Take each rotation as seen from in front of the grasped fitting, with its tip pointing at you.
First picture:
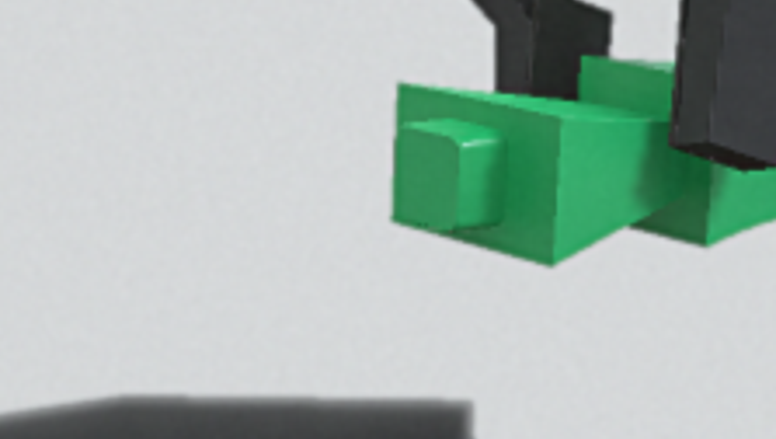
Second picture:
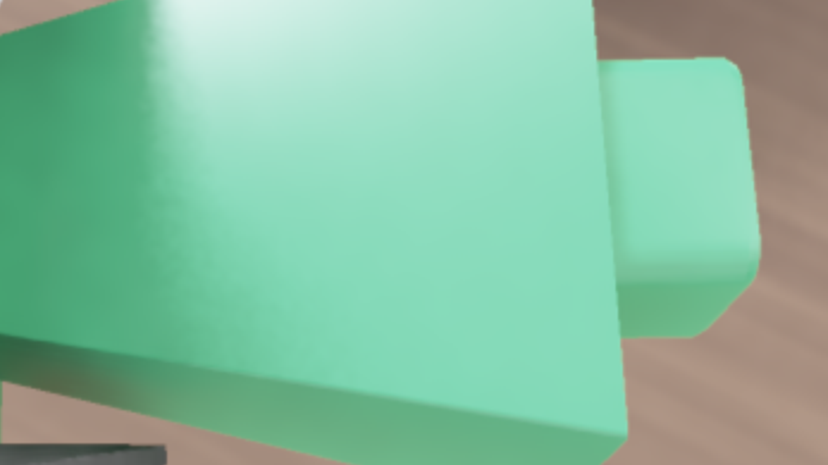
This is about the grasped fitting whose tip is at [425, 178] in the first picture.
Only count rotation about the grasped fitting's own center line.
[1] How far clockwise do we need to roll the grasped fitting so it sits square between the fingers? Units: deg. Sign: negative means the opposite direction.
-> -15.7
